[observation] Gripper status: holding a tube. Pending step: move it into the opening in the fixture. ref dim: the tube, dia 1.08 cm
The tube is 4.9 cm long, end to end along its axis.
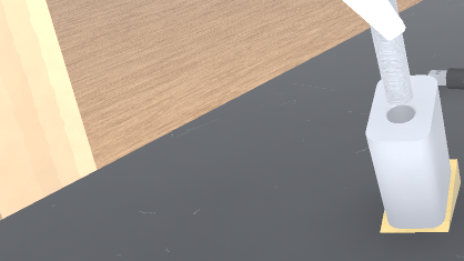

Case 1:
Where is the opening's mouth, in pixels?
[400, 113]
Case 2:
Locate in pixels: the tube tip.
[399, 96]
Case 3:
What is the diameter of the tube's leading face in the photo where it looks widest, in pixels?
28 px
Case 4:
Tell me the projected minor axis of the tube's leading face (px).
18 px
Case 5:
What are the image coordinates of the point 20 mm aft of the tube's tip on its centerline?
[391, 54]
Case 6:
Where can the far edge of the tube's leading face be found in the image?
[397, 87]
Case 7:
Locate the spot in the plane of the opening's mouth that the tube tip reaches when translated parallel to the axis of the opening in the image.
[402, 111]
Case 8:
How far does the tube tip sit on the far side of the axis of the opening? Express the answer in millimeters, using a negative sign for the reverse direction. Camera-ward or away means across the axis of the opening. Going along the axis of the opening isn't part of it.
0.6
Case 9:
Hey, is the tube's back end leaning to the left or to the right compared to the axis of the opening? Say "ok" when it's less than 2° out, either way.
ok
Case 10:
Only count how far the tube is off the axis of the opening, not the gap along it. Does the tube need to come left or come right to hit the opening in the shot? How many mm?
Left, 0.9 mm
